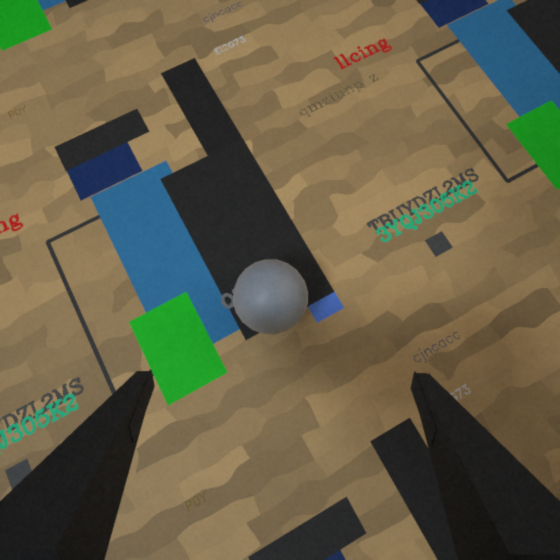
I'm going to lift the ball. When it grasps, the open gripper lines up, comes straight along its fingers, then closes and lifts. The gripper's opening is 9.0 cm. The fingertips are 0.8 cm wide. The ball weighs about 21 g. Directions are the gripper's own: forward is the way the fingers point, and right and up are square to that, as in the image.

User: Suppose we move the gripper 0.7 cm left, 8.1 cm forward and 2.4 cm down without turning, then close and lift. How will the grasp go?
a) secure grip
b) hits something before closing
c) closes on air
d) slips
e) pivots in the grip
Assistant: a
